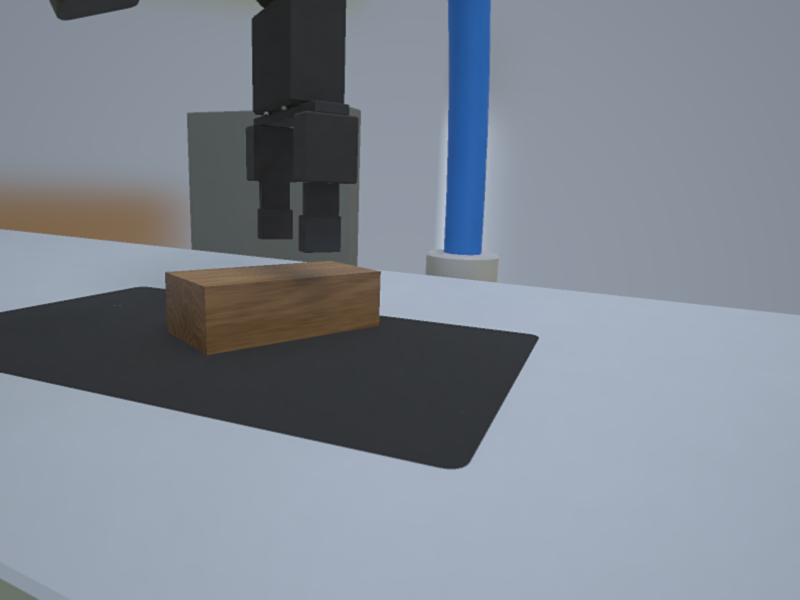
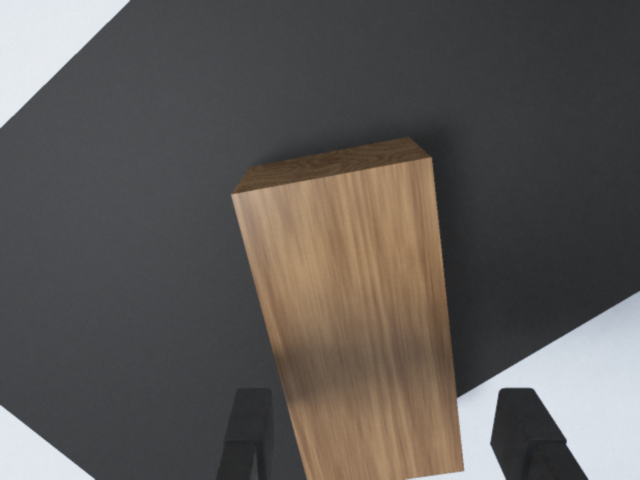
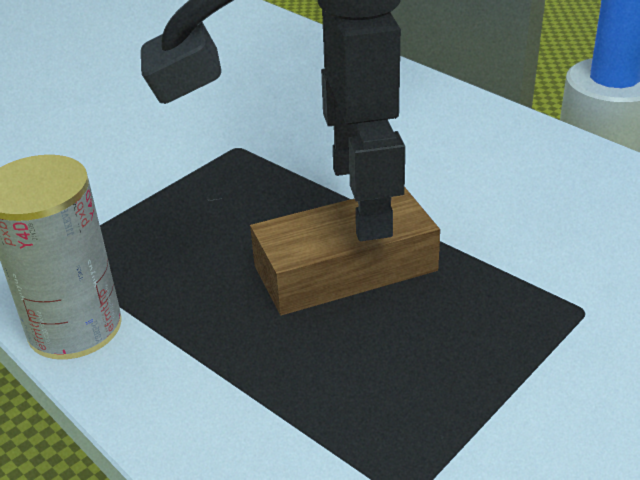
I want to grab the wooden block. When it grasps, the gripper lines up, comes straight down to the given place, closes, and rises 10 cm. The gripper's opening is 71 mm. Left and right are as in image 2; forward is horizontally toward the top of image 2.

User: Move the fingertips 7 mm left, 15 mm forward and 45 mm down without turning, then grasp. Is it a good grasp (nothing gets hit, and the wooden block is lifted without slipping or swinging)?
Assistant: Yes

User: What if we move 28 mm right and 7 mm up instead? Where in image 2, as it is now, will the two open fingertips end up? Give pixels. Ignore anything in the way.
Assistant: [361, 433] and [591, 433]

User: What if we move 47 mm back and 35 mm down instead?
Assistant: [284, 448] and [450, 448]

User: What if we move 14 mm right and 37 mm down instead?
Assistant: [318, 350] and [496, 350]

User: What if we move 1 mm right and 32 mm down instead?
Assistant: [283, 359] and [467, 359]

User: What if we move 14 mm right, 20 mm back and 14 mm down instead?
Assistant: [316, 433] and [510, 433]

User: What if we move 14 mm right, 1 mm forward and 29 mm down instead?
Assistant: [316, 359] and [503, 359]

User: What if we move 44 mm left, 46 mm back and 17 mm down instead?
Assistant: [170, 479] and [351, 479]
